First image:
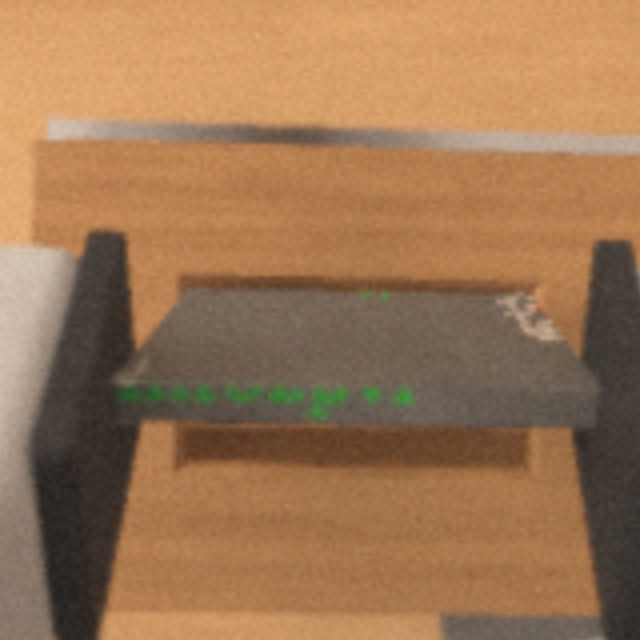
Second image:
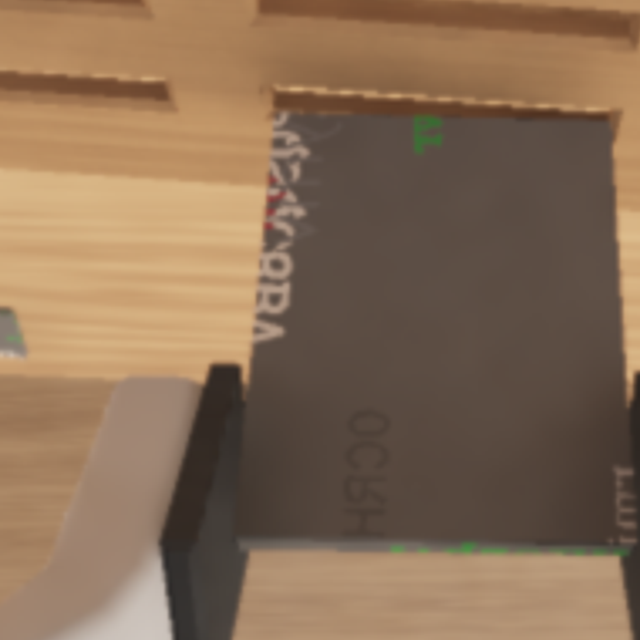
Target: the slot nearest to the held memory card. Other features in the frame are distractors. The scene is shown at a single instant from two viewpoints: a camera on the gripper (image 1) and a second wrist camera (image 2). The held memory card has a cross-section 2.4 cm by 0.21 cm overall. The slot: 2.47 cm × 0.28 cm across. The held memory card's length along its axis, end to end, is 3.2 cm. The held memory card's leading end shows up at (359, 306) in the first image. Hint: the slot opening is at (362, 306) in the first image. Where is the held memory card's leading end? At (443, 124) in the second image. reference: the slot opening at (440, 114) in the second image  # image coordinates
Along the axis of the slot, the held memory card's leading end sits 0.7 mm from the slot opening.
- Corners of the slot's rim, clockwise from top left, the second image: (267, 91), (613, 114), (608, 137), (271, 114)
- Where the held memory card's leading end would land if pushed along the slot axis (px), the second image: (444, 115)
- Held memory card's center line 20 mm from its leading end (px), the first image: (358, 359)
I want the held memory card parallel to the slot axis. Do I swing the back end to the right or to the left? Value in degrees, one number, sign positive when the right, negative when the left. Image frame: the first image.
2.8
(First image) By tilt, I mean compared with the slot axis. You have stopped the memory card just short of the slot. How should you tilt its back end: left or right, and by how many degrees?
Right, 2.8°
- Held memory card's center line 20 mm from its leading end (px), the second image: (438, 370)
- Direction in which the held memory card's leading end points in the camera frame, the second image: [0.00, -0.87, 0.49]
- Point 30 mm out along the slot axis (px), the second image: (409, 510)
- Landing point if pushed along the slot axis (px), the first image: (359, 304)
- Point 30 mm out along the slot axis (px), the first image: (390, 374)
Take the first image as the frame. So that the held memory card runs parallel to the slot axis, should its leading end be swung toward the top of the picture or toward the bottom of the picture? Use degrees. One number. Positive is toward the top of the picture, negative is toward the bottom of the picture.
-2.1
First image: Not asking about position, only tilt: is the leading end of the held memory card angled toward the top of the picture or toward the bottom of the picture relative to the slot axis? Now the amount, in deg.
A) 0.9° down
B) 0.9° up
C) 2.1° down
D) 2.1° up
D
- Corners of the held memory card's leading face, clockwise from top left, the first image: (187, 288), (531, 294), (530, 323), (187, 318)
